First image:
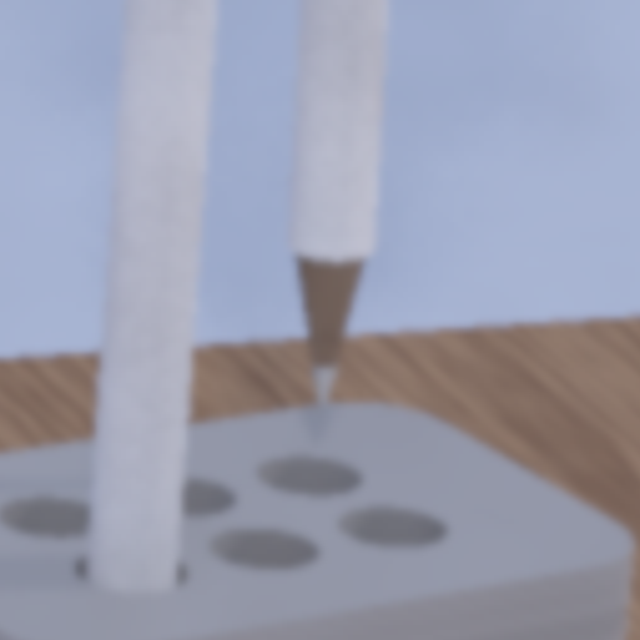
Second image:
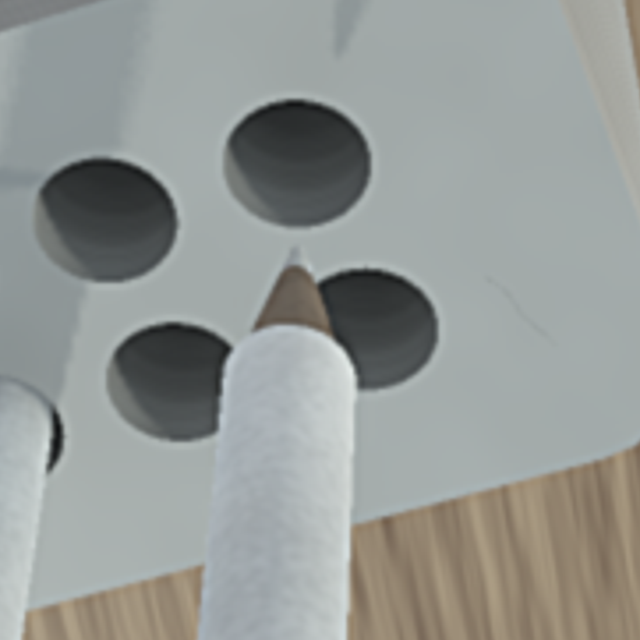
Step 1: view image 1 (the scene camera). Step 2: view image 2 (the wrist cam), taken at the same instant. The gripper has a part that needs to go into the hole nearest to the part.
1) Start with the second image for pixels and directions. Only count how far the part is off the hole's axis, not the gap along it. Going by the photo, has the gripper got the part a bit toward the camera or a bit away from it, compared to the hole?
A bit away from the camera, 2 mm.
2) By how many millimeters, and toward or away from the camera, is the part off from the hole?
2 mm away from the camera.
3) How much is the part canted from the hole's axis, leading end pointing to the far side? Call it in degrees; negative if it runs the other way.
0
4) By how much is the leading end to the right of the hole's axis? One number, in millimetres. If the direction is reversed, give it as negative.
0
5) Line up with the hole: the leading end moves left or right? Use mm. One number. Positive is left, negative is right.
0
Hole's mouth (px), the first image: (309, 476)
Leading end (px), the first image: (322, 402)
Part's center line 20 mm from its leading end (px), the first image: (334, 173)
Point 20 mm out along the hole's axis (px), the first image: (327, 249)
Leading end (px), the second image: (297, 250)
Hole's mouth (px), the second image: (296, 164)
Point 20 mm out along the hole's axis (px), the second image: (291, 348)
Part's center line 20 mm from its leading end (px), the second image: (284, 448)
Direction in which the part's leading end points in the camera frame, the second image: [0.13, -0.42, 0.90]
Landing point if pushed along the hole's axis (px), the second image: (299, 188)
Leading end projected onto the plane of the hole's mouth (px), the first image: (315, 483)
